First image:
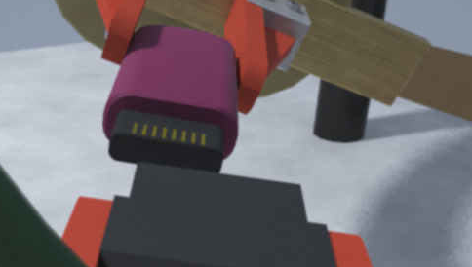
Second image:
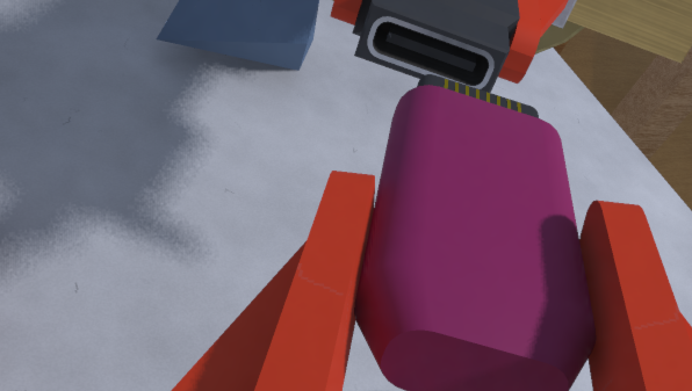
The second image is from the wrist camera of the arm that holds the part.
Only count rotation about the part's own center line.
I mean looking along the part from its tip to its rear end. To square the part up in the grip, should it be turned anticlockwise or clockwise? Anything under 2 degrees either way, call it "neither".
clockwise
